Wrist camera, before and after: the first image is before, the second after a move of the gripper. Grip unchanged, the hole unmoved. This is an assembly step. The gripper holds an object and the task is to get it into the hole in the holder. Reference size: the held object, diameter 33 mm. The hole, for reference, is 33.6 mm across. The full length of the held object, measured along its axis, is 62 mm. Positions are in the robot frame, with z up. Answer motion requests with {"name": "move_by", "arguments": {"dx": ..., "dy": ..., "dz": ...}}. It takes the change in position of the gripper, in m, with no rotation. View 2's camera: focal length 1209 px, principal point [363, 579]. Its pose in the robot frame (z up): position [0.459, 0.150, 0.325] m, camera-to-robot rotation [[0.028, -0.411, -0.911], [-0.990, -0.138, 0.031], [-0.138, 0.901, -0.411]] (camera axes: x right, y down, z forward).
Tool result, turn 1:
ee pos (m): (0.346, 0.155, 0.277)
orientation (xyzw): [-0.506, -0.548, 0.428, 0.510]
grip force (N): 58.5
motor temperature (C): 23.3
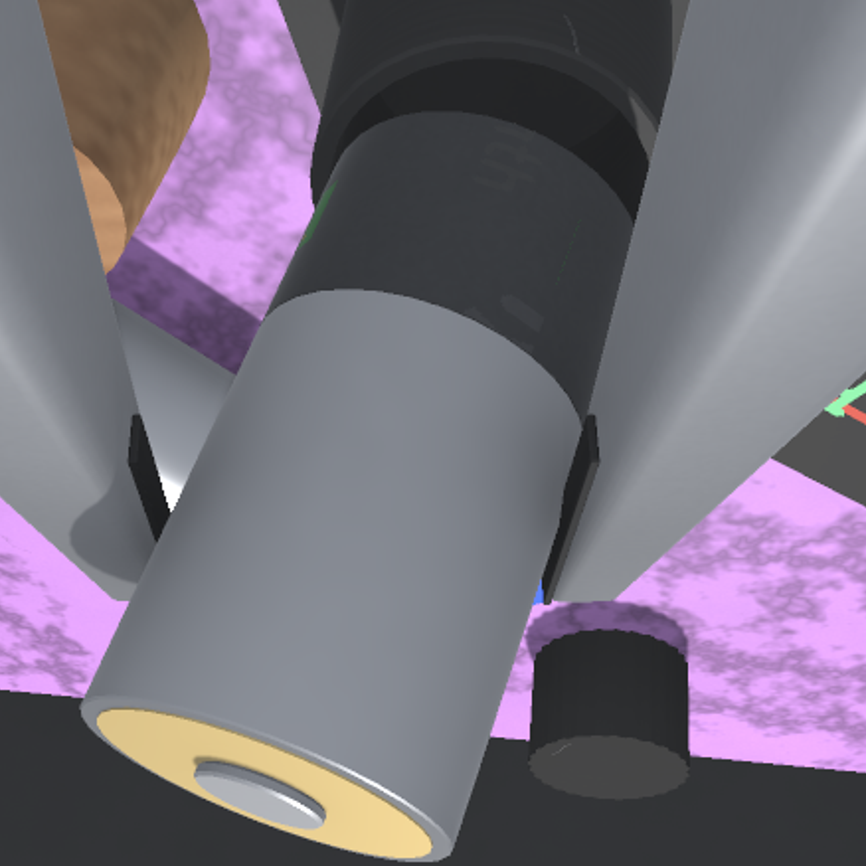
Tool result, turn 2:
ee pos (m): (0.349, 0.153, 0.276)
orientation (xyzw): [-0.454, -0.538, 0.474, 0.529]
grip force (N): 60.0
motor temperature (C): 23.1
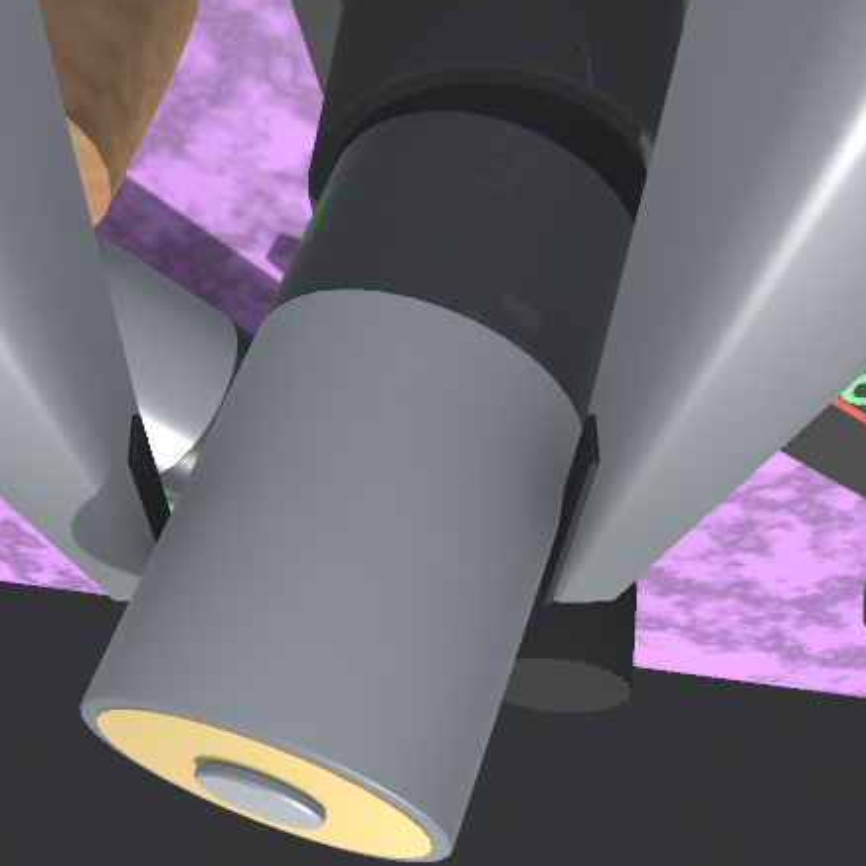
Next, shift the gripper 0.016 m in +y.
{"name": "move_by", "arguments": {"dx": 0.000, "dy": 0.016, "dz": 0.000}}
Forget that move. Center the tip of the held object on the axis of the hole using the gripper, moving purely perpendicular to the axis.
{"name": "move_by", "arguments": {"dx": 0.000, "dy": 0.000, "dz": 0.000}}
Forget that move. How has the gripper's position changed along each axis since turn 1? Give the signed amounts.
(0.003, -0.002, -0.001)
